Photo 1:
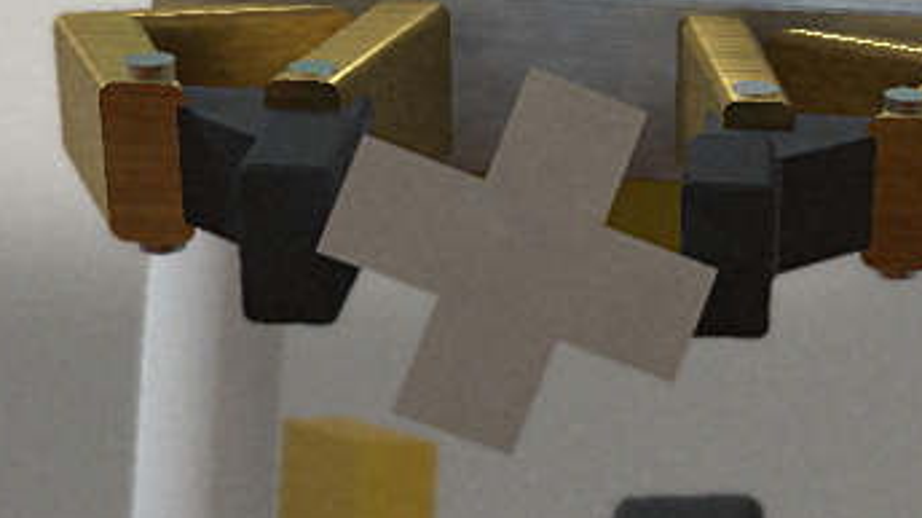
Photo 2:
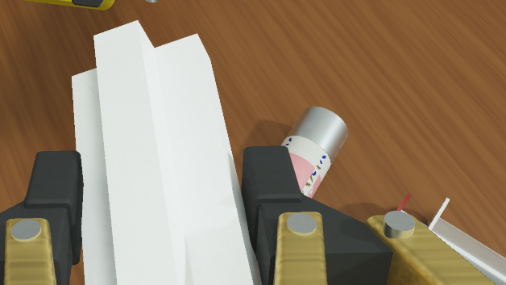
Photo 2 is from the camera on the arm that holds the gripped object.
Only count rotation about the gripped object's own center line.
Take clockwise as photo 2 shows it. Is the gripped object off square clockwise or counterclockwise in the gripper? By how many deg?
19 deg counterclockwise
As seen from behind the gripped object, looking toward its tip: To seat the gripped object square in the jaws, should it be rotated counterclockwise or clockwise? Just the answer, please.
clockwise
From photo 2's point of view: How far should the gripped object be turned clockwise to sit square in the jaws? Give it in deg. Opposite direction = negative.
+19
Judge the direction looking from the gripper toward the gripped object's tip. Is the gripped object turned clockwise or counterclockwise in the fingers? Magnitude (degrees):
19 deg counterclockwise
